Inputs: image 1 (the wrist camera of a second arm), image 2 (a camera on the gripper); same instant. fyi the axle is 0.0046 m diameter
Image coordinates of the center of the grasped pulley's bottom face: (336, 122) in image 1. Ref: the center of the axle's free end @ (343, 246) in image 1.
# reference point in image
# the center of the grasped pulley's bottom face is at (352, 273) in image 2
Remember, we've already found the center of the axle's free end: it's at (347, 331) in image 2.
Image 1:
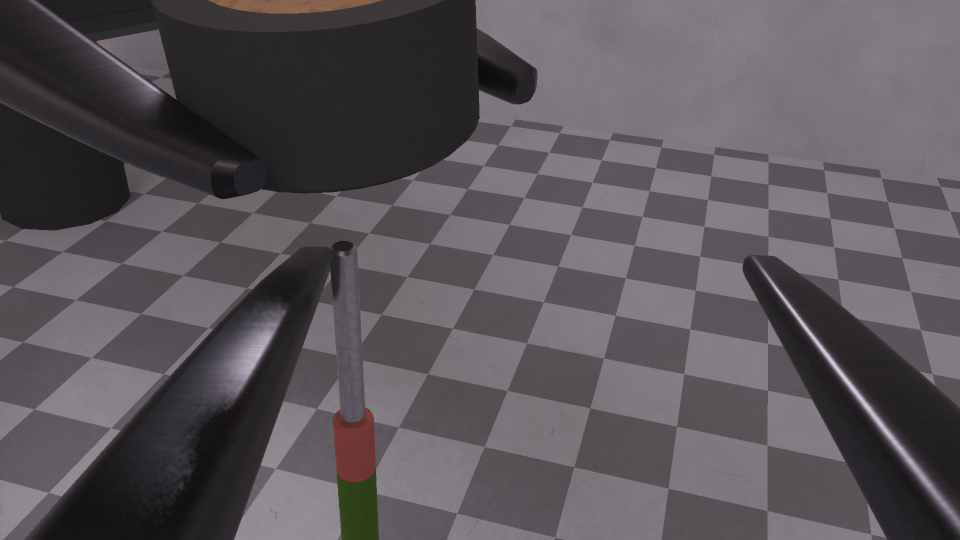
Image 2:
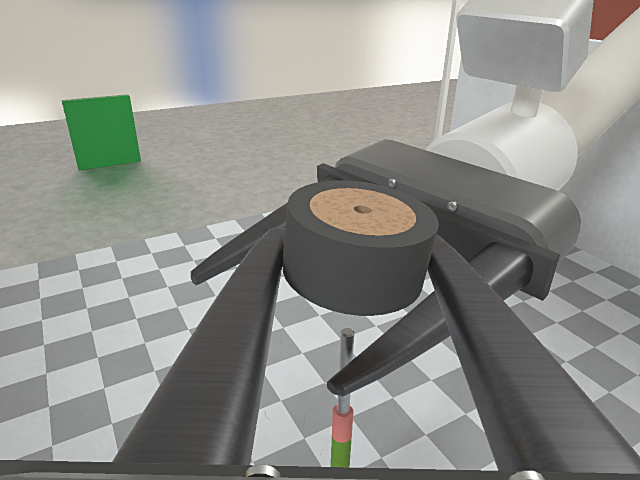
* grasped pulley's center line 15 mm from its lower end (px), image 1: (322, 24)
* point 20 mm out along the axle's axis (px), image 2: (350, 280)
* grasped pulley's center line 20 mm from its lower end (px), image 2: (361, 215)
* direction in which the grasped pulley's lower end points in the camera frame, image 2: [-0.11, 0.87, 0.48]
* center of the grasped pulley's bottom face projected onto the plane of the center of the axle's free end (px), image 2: (348, 329)
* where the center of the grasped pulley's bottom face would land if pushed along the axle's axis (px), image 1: (343, 248)

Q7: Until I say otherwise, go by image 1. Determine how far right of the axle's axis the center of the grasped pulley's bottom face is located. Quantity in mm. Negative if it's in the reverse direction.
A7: 0.1

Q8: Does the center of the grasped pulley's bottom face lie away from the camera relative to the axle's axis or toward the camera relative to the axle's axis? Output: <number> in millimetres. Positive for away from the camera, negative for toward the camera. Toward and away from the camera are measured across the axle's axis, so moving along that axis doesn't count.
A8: -1.0

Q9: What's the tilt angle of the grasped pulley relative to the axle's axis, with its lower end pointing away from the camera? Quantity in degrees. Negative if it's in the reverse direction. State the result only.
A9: 3

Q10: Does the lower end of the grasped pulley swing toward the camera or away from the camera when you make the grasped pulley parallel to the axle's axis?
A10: toward

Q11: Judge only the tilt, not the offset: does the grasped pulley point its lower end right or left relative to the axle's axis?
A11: right

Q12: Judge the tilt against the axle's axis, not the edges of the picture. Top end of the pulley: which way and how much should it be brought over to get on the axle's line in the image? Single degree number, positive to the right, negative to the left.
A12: 4°
